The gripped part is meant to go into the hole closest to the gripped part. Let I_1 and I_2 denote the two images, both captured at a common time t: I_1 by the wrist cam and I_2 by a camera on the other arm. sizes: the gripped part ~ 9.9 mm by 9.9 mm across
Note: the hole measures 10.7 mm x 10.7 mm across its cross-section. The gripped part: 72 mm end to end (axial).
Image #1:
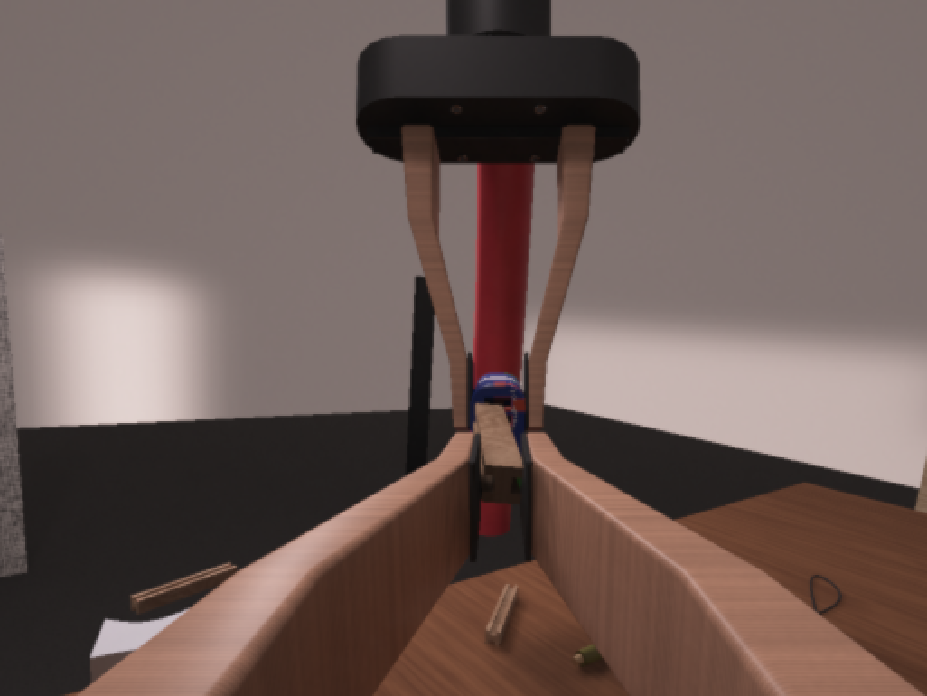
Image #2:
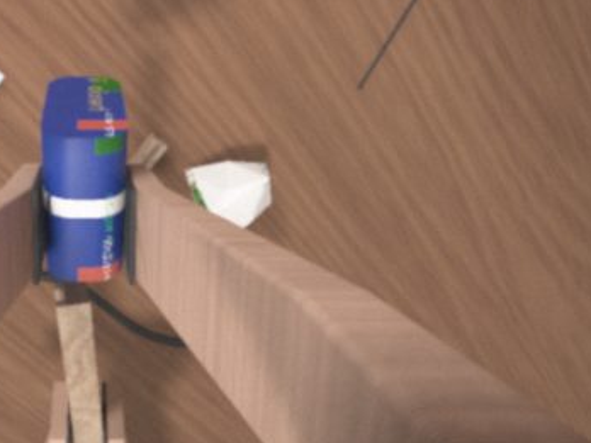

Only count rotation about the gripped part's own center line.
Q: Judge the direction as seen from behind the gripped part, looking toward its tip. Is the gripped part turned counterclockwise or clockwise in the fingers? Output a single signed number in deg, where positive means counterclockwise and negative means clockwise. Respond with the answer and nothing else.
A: -6
